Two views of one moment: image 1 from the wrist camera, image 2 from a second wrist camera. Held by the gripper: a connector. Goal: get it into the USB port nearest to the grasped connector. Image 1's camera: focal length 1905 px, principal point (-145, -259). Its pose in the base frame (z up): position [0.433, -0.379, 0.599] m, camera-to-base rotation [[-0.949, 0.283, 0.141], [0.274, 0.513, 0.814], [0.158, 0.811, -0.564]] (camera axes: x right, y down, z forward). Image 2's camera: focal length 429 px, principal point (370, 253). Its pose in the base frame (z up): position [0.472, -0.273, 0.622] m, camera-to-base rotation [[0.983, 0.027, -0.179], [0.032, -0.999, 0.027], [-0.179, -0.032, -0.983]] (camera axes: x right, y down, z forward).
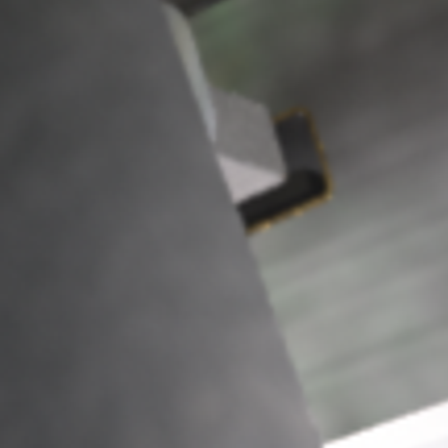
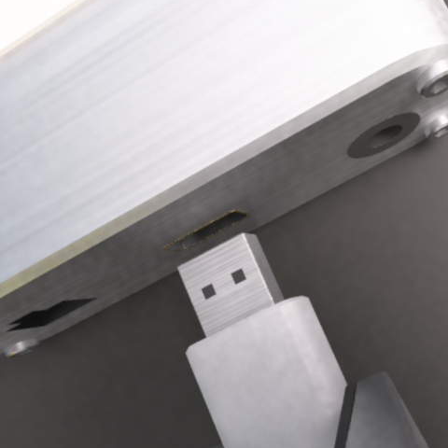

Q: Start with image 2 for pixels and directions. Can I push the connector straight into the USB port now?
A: Yes. It's lined up and straight, so guide it straight in.

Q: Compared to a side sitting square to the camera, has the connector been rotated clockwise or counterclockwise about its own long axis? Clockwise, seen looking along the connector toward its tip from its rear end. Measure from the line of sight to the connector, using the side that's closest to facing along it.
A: Counterclockwise

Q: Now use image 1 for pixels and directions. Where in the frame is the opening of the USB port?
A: (227, 191)

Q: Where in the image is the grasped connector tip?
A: (192, 181)

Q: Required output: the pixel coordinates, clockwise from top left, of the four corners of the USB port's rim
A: (131, 190), (304, 108), (331, 193), (152, 272)

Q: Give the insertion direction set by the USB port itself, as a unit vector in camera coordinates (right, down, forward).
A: [0.68, 0.32, 0.66]

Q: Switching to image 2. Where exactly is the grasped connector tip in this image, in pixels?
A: (216, 250)

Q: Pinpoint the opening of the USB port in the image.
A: (207, 231)

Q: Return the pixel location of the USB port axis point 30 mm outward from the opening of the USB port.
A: (285, 412)

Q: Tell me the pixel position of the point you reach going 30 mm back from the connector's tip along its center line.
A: (295, 433)

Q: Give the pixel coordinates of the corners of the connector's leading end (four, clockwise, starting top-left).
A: (175, 266), (242, 231), (256, 234), (193, 266)

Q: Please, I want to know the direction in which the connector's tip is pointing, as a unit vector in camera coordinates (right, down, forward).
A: [-0.42, -0.90, 0.11]

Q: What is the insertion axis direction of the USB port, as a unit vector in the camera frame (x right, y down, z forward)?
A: [-0.43, -0.90, 0.11]

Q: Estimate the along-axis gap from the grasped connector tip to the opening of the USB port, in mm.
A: 3.3 mm

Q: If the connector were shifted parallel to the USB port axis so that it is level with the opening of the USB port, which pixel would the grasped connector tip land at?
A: (208, 231)

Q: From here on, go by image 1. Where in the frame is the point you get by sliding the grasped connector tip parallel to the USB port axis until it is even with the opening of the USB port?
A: (224, 191)

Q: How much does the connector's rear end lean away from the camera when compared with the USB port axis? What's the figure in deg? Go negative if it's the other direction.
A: 0
